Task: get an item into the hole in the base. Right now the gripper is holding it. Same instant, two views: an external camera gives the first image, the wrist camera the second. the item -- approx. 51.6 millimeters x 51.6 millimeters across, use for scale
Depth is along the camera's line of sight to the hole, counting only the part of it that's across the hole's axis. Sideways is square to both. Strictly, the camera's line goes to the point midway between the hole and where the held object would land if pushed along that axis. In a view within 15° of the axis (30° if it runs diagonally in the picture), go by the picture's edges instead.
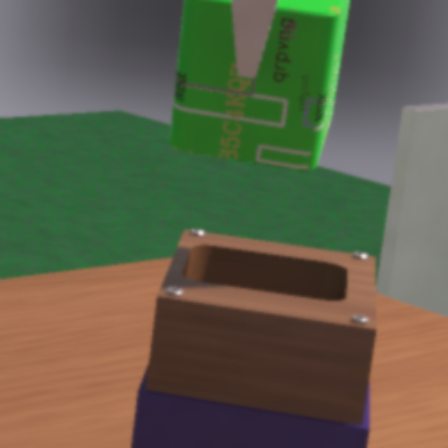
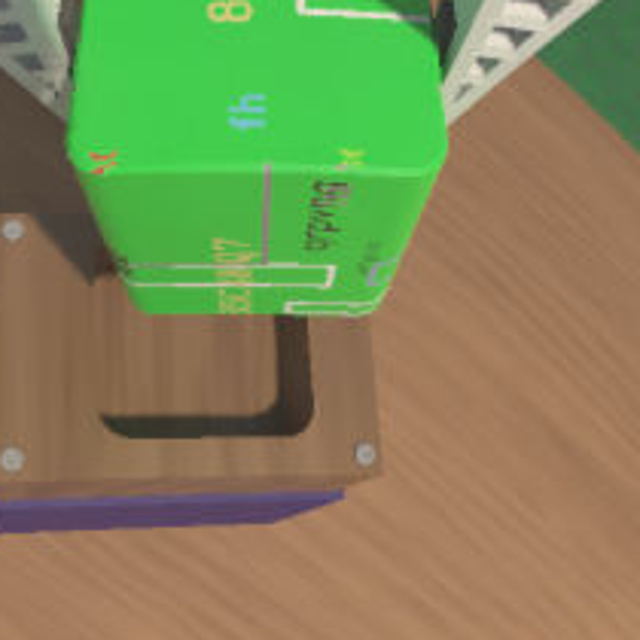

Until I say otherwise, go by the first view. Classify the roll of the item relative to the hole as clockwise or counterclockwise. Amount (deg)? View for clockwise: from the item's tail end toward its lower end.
Clockwise, 4 deg

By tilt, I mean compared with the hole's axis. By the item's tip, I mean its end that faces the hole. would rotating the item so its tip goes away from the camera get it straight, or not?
no

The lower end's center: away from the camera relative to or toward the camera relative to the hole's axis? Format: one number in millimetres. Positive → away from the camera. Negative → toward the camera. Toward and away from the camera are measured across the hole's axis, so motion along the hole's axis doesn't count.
0.0
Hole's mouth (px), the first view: (266, 271)
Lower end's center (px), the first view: (250, 130)
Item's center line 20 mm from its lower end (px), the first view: (257, 80)
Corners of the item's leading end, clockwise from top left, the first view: (194, 91), (330, 113), (312, 173), (168, 149)
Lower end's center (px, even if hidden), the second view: (256, 201)
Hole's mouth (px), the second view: (205, 331)
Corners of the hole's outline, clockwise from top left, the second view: (94, 230), (300, 240), (316, 438), (98, 439)
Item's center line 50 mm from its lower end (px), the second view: (256, 58)
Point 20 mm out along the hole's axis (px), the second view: (223, 304)
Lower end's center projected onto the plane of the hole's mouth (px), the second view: (202, 290)
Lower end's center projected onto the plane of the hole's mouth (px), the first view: (233, 267)
